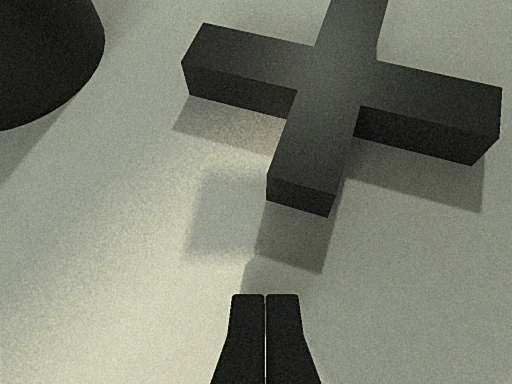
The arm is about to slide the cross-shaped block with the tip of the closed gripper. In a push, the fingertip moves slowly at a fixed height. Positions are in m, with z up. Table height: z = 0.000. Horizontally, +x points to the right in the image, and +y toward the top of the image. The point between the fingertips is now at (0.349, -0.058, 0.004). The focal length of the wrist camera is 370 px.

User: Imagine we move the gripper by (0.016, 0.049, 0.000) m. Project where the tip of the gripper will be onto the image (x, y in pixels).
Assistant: (309, 155)

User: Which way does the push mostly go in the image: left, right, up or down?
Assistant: up

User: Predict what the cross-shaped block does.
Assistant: It slides along with almost no turn.

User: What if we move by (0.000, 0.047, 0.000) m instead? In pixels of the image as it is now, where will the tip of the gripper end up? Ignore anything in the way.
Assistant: (263, 162)

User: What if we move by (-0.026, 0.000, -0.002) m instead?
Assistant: (173, 307)
